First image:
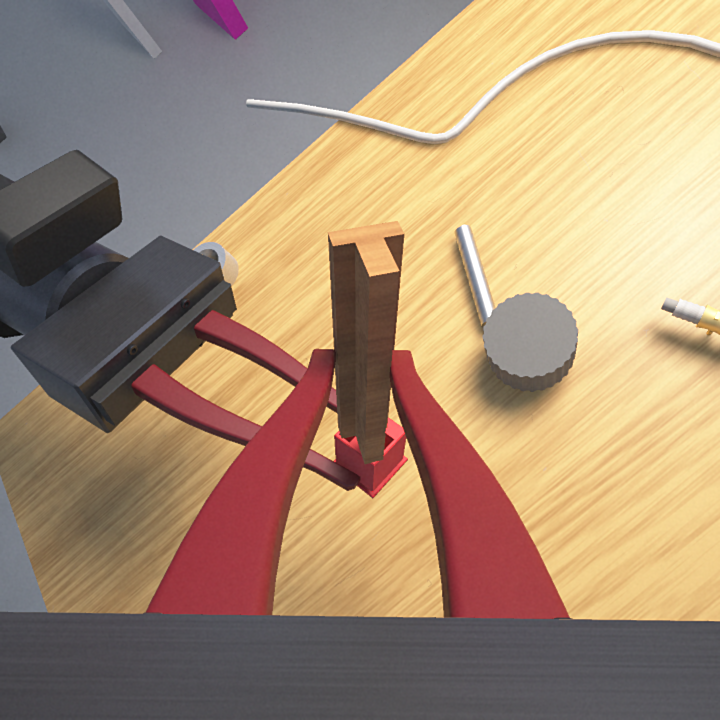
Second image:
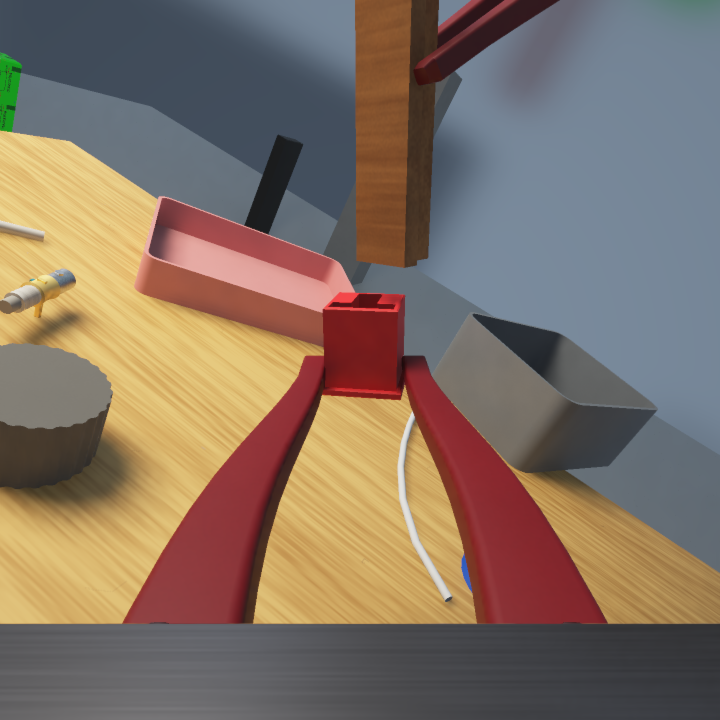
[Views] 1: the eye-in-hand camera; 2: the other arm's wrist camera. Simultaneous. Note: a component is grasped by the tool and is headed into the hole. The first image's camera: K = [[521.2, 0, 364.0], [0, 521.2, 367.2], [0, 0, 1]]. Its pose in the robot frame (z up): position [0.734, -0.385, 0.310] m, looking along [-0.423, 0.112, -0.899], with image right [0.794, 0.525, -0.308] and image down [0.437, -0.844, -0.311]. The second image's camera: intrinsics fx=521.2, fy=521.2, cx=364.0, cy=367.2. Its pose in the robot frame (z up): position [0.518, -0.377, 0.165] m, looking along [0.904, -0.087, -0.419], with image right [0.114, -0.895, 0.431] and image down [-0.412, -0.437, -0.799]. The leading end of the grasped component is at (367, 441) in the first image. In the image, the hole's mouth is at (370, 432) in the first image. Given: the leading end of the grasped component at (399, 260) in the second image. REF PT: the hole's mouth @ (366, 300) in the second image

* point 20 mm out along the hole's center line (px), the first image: (372, 403)
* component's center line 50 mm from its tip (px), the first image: (370, 353)
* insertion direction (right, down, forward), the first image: [-0.01, 0.62, 0.78]
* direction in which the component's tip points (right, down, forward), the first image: [-0.01, 0.62, 0.79]
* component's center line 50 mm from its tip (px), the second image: (404, 59)
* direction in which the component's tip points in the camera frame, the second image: [0.00, 0.94, 0.35]
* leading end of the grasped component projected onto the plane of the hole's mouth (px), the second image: (399, 297)
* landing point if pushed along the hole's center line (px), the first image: (366, 455)
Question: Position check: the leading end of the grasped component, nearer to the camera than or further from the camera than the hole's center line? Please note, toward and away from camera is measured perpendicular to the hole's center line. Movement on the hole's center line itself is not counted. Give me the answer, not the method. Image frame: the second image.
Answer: further
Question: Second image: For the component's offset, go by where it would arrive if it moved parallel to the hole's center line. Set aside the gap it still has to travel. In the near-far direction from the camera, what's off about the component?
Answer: It's too far from the camera.
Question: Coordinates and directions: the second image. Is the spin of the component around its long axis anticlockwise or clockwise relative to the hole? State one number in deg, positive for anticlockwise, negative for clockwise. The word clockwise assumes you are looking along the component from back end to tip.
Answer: -34
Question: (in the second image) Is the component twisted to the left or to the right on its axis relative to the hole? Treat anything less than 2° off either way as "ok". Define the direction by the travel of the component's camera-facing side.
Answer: left
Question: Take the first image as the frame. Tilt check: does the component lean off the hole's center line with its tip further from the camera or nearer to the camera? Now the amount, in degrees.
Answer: 0°
